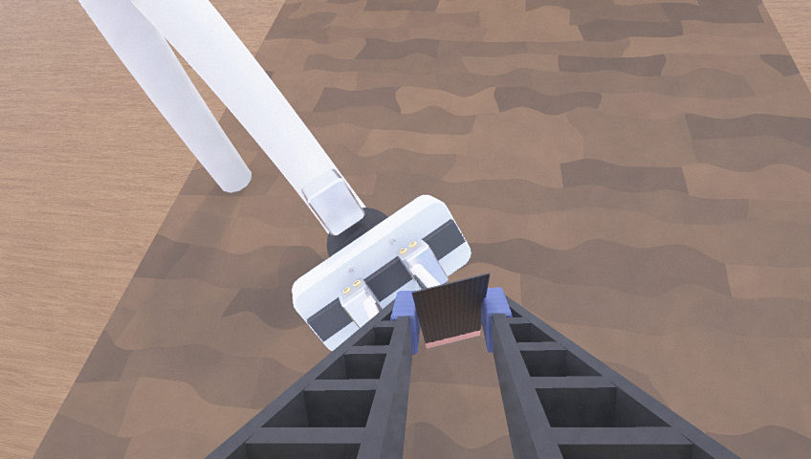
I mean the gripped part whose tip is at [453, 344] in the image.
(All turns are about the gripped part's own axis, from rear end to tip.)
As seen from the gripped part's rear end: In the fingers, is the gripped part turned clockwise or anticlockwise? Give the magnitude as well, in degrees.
12.6° anticlockwise
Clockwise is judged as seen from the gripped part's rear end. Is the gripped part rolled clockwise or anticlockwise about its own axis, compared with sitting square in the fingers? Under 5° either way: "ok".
anticlockwise
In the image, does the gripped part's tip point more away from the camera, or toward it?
away
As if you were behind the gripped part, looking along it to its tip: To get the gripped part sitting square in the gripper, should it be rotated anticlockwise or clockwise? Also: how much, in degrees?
12.6° clockwise
